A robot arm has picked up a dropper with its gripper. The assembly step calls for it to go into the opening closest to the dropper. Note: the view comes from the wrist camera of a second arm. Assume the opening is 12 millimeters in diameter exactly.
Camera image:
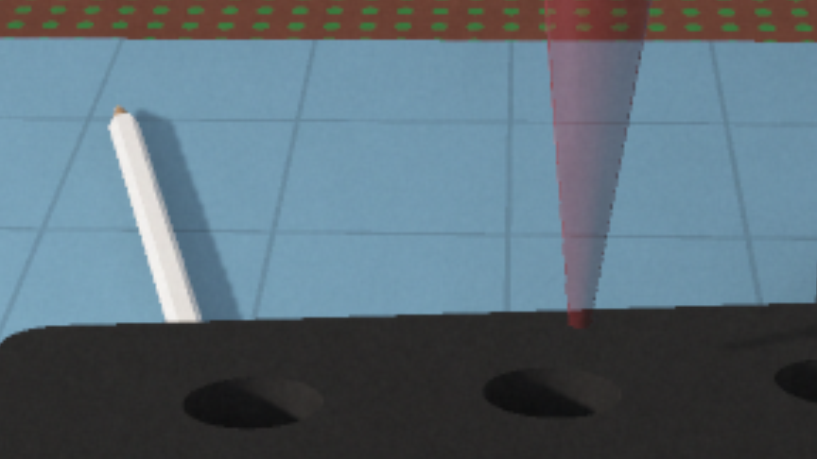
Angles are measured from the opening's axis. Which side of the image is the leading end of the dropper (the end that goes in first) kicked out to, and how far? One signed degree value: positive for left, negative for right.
2.3°

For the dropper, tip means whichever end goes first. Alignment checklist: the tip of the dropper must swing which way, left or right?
right

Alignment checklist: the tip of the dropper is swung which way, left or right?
left

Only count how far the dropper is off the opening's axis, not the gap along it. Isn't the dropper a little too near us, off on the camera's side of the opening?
No

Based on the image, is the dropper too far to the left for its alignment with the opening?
No

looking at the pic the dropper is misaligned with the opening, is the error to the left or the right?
to the right
